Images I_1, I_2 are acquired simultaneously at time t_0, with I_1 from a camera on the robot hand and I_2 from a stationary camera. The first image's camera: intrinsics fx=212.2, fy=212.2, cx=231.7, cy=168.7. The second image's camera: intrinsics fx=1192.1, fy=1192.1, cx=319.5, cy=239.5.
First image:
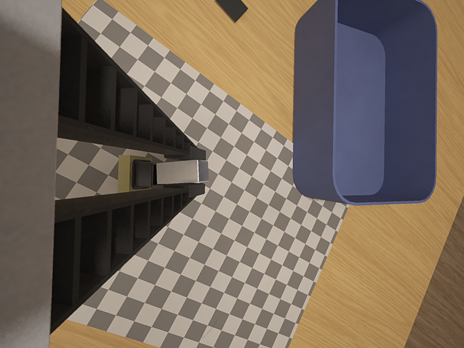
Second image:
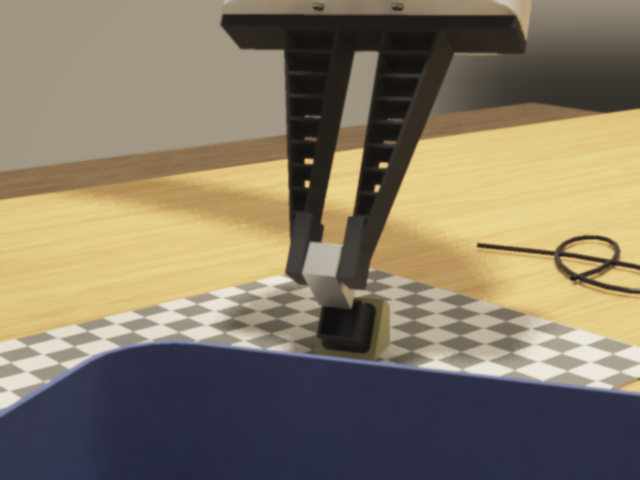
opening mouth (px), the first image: [158, 174]
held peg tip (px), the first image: [163, 173]
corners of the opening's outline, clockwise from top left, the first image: [153, 164], [164, 165], [163, 184], [152, 185]
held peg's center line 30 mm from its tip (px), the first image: [201, 171]
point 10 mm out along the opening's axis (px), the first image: [171, 175]
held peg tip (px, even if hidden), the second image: [338, 292]
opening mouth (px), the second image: [339, 318]
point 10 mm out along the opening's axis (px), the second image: [331, 312]
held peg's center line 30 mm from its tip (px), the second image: [323, 260]
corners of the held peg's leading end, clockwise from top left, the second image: [327, 276], [356, 280], [350, 308], [320, 304]
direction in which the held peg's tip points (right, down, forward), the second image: [0.21, 0.45, 0.87]
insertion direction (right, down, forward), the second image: [0.32, 0.31, 0.90]
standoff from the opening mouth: 8.8 mm
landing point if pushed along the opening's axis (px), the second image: [345, 298]
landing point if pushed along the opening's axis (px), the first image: [151, 173]

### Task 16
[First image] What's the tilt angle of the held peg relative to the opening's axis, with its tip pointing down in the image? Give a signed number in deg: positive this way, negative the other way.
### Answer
4

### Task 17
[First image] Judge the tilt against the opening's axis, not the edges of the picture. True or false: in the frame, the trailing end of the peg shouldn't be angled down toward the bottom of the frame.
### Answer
False

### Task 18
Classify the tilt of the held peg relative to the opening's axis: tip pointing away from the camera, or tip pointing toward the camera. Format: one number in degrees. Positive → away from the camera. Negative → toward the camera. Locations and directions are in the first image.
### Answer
10

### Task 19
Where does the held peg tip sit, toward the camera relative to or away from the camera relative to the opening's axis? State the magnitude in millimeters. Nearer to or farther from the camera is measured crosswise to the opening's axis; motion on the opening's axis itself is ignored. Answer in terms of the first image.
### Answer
toward, 9.0 mm

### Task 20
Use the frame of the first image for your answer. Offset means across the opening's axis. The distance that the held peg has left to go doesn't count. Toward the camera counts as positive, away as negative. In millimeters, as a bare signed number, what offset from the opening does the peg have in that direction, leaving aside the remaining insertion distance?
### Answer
9.0
